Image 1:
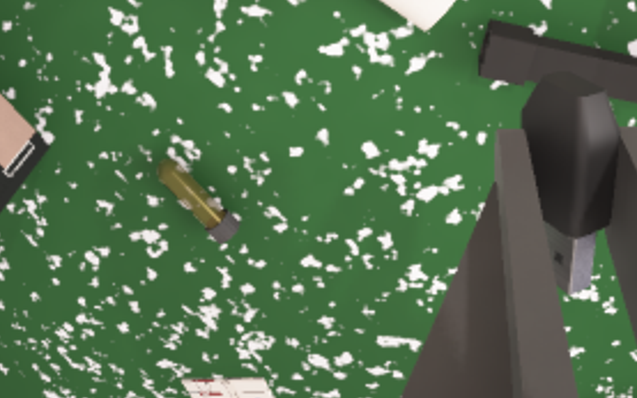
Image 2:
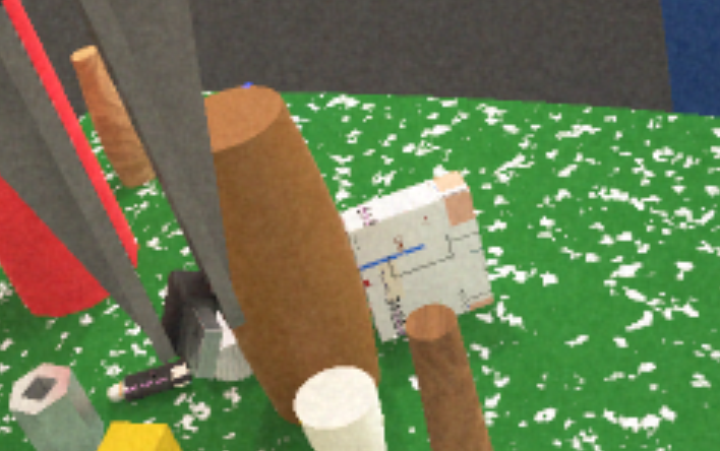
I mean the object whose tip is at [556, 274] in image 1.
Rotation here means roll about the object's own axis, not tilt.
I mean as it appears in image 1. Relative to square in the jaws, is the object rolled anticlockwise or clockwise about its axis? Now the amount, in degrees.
anticlockwise, 32°
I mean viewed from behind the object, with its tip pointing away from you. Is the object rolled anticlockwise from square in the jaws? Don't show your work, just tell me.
yes
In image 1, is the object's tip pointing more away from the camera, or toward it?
away
